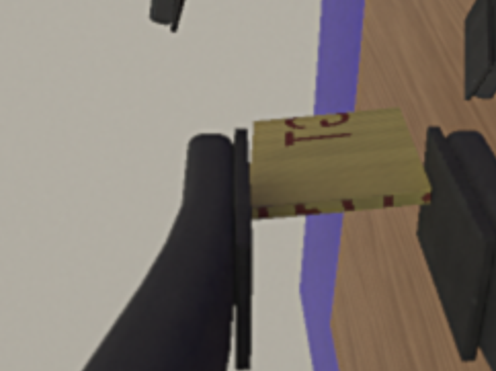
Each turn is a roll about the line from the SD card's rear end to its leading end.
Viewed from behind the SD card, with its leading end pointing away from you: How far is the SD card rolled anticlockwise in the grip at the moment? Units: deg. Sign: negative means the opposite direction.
6
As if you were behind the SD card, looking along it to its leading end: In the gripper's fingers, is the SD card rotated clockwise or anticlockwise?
Anticlockwise
